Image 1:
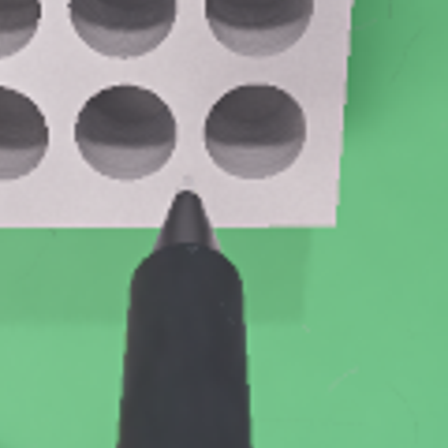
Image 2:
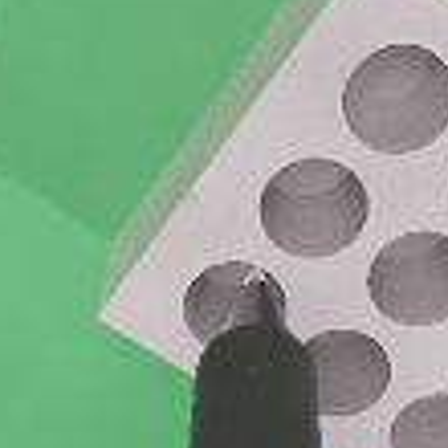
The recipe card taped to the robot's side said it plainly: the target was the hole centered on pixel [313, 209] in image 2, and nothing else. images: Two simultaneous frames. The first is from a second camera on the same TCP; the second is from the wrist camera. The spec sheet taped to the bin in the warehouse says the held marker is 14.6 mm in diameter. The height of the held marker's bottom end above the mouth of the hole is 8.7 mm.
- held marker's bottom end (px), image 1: [187, 178]
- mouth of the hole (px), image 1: [126, 133]
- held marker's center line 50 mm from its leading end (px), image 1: [185, 377]
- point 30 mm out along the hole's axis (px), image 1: [118, 223]
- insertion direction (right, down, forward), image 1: [0.02, -0.54, 0.84]
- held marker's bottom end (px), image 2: [256, 270]
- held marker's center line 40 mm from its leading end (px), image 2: [255, 413]
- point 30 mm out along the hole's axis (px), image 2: [326, 304]
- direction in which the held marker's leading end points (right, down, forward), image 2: [0.04, -0.47, 0.88]
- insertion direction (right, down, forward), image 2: [0.02, -0.50, 0.87]
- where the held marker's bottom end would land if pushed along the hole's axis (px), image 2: [255, 244]
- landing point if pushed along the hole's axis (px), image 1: [186, 154]
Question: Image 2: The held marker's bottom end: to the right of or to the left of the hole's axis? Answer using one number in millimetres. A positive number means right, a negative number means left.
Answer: -9
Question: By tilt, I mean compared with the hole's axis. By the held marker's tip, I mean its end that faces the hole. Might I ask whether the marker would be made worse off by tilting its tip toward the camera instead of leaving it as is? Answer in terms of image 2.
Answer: No
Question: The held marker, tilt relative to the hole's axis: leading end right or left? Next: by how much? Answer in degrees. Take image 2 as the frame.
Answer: right, 1 degree
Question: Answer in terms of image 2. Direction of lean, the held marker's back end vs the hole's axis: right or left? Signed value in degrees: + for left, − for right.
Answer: 1
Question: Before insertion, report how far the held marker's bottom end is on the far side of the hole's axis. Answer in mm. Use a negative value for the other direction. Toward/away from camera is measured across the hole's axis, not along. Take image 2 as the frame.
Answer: 5
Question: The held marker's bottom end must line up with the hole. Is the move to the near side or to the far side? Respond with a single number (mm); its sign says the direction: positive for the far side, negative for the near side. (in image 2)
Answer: -5
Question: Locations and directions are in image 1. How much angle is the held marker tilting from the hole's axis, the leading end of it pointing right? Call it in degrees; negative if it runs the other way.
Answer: 1
